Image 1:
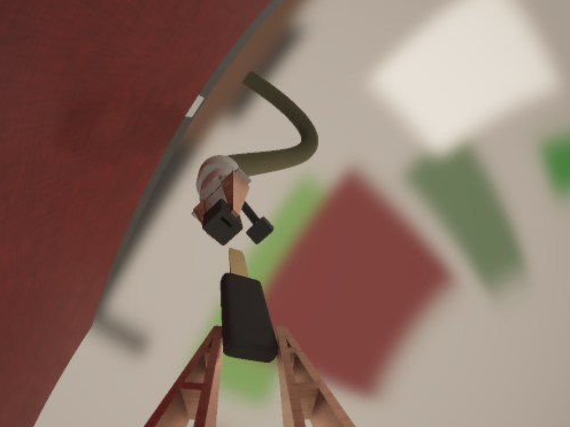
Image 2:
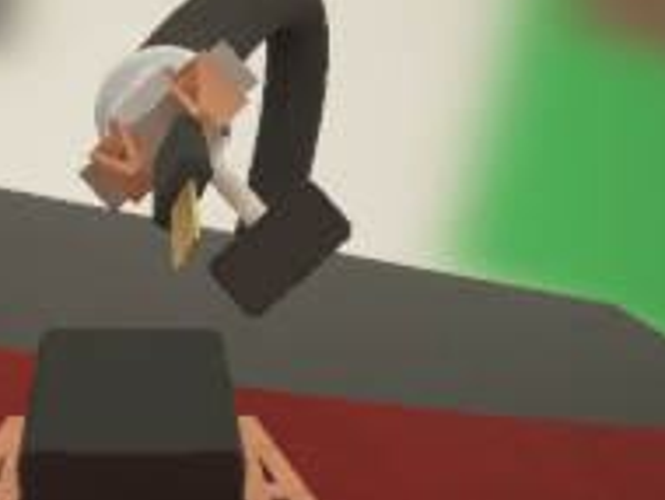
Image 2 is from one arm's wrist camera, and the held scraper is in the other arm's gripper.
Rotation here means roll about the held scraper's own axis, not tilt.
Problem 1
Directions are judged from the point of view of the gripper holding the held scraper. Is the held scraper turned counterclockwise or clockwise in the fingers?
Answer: Clockwise
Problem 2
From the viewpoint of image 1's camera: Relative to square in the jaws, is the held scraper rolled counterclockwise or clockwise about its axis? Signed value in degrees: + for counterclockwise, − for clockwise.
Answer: -21
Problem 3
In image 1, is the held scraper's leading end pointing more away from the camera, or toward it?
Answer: Away
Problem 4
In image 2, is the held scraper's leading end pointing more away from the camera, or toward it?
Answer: Toward
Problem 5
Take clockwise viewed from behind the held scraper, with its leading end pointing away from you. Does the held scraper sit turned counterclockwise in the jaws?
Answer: No
